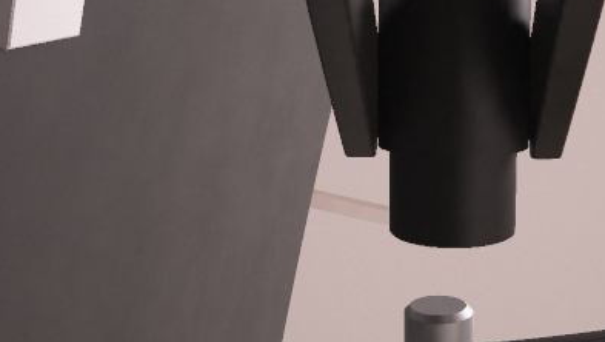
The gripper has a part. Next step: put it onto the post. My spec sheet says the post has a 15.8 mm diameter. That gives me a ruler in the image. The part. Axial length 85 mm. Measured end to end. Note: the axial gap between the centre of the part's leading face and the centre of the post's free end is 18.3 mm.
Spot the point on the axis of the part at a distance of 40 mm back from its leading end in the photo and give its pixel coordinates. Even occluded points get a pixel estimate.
[454, 48]

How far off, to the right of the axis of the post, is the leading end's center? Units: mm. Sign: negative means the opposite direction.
+3.1

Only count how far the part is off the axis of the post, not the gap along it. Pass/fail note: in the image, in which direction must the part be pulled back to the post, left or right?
Left

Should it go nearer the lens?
No

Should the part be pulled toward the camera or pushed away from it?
pushed

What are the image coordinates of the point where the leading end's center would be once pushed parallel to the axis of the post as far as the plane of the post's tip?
[451, 307]

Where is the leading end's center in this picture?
[452, 230]

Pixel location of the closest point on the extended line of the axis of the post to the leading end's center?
[438, 228]

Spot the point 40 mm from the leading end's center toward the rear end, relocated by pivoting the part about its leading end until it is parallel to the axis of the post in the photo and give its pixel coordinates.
[454, 48]

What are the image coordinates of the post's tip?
[438, 305]
